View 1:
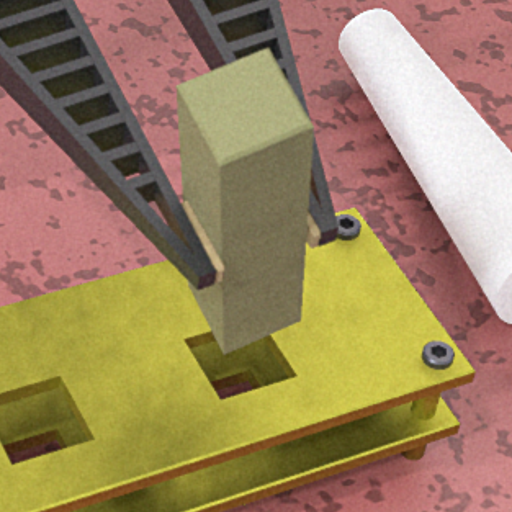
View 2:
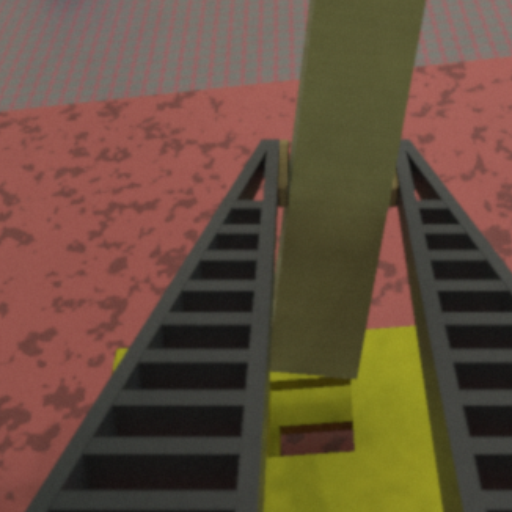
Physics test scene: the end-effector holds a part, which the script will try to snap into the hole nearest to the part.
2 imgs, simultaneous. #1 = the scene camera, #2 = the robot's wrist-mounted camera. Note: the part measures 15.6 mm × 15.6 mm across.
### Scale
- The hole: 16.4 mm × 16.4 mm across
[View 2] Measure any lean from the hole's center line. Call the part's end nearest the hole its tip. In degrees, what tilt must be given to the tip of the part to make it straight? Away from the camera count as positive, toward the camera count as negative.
+12°
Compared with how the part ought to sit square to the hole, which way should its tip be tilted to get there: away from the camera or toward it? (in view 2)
Away from the camera
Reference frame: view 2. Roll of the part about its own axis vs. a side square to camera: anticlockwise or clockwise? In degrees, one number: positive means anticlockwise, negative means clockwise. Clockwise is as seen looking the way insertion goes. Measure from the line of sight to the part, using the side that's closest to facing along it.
7
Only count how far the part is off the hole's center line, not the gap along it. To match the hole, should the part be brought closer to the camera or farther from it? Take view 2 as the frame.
Closer
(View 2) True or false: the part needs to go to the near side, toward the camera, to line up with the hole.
True
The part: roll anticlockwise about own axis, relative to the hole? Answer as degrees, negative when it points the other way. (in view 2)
0
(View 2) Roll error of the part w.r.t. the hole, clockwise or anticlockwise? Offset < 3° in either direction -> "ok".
ok
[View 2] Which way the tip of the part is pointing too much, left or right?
It points too much to the left.
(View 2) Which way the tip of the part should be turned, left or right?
It should be turned to the right.
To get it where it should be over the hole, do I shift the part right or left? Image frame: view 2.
left
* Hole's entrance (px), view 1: (240, 357)
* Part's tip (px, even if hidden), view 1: (244, 304)
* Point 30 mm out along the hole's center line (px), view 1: (257, 248)
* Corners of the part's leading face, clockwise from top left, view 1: (192, 287), (262, 257), (296, 320), (225, 351)
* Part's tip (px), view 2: (311, 348)
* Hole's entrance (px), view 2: (310, 414)
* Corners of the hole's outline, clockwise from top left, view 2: (268, 381), (350, 374), (355, 451), (266, 457)
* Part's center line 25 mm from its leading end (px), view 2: (329, 230)
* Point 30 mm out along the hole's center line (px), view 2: (290, 313)
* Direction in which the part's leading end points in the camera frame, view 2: [-0.12, 0.91, 0.39]
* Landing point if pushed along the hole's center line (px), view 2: (321, 405)
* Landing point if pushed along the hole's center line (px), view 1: (234, 367)
